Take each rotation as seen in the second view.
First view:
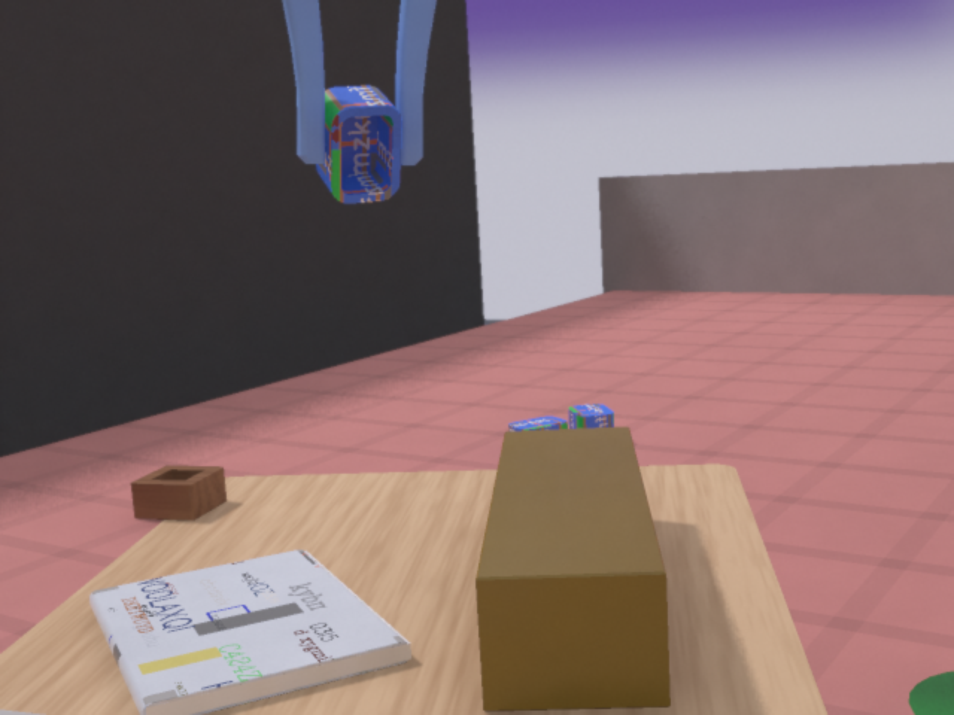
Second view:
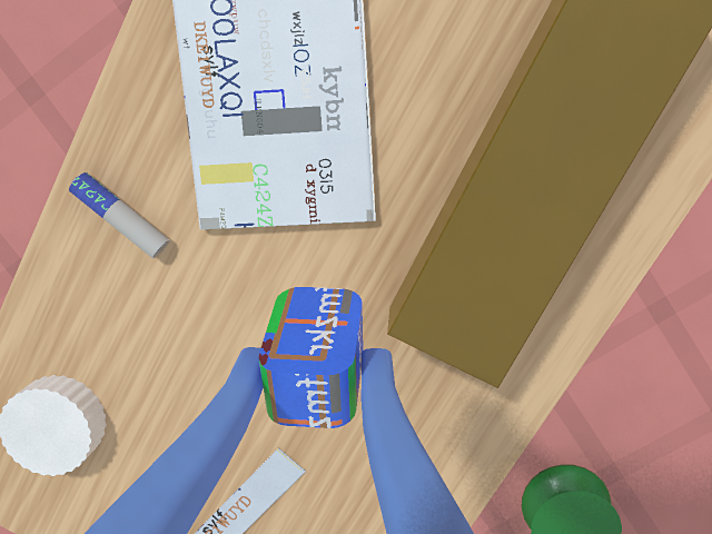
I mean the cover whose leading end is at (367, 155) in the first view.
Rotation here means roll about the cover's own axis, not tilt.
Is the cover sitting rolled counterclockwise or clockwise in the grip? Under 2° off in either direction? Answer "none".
clockwise
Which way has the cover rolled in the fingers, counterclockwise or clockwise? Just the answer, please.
clockwise
